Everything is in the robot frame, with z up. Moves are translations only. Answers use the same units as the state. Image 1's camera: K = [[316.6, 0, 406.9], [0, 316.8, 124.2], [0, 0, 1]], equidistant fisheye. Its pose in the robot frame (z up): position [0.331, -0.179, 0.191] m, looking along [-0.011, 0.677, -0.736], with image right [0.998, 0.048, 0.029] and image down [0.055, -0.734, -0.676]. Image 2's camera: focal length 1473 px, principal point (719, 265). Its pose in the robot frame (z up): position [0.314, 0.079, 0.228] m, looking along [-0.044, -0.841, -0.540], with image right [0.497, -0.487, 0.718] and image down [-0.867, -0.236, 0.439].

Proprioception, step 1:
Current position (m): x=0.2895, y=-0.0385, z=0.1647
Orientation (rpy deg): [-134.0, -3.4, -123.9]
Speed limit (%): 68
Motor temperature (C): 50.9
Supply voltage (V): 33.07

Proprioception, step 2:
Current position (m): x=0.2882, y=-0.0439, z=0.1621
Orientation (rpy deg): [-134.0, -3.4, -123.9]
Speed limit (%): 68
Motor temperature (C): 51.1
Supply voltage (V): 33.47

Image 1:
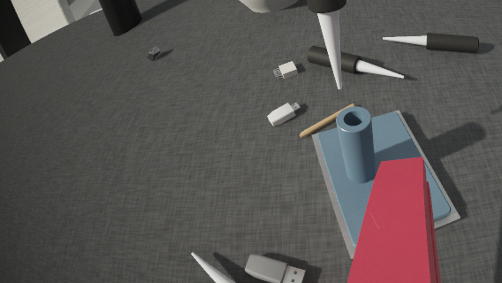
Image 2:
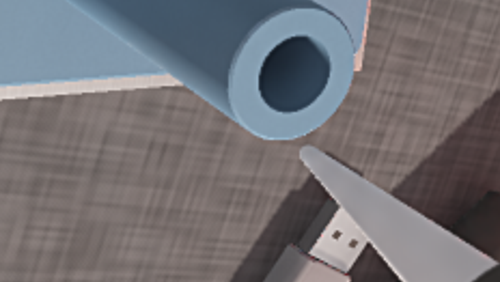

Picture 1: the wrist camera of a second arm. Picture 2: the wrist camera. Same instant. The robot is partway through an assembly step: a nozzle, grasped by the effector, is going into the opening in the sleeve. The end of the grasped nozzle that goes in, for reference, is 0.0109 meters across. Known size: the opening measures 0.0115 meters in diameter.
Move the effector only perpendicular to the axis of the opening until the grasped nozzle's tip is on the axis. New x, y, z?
x=0.2952, y=-0.0500, z=0.1621
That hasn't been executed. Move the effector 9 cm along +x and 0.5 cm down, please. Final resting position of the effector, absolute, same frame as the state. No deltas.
x=0.3782, y=-0.0439, z=0.1571
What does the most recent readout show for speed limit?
68%
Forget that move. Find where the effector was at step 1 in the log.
x=0.2895, y=-0.0385, z=0.1647
